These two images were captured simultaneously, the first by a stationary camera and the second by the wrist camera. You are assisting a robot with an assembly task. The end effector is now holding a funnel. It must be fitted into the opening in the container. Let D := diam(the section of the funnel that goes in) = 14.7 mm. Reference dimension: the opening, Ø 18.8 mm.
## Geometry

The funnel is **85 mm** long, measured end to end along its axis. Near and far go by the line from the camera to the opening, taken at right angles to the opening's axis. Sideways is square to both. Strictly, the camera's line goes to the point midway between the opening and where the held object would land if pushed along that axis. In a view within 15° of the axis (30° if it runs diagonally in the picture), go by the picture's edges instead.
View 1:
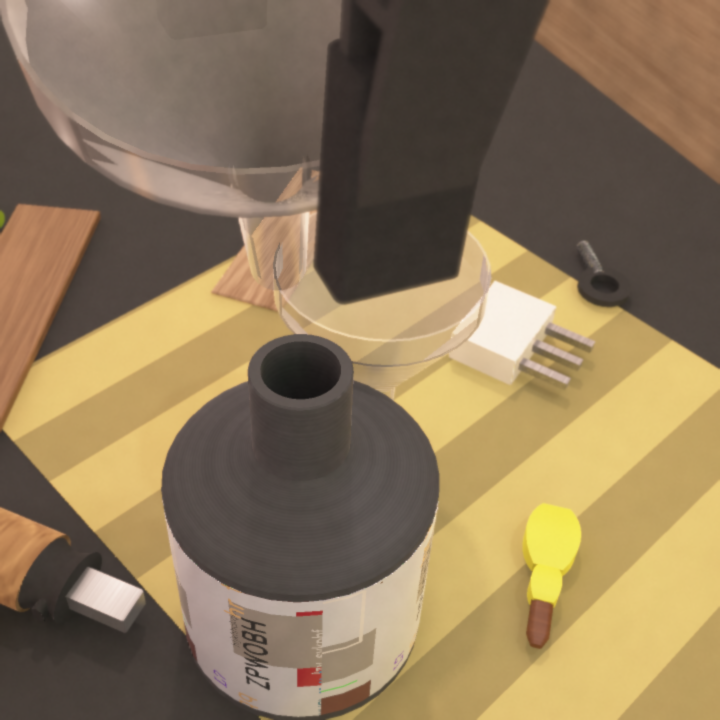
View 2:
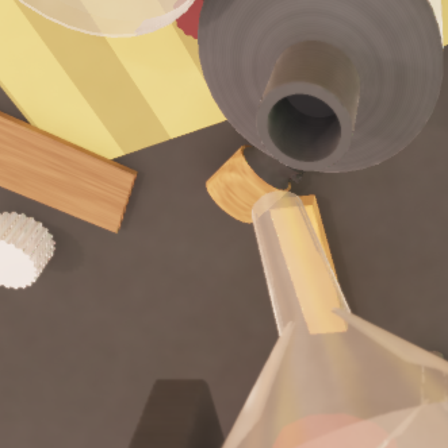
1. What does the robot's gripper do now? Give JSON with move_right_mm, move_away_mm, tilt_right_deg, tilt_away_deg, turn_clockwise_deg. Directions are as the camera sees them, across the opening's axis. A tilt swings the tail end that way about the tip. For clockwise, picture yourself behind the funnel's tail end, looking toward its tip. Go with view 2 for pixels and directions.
{"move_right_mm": 0.8, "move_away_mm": -4.5, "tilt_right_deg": -22, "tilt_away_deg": -1, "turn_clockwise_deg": 0}
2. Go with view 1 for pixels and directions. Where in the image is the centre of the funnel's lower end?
[278, 265]
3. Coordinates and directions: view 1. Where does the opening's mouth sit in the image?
[300, 369]
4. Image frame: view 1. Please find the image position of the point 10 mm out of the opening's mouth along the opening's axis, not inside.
[300, 338]
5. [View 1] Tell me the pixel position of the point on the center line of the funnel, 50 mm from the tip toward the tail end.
[265, 122]
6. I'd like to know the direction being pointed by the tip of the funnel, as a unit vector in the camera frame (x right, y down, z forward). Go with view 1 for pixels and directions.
[-0.04, 0.38, 0.93]
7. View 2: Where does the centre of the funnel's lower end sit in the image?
[277, 211]
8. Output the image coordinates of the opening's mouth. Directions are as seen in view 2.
[304, 129]
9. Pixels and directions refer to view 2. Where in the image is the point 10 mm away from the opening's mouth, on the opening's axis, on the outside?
[298, 148]
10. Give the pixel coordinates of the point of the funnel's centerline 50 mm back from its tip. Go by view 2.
[337, 390]
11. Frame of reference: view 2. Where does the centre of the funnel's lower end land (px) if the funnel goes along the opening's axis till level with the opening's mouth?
[297, 143]
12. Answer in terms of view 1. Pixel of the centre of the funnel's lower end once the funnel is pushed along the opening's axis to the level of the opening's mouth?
[281, 367]
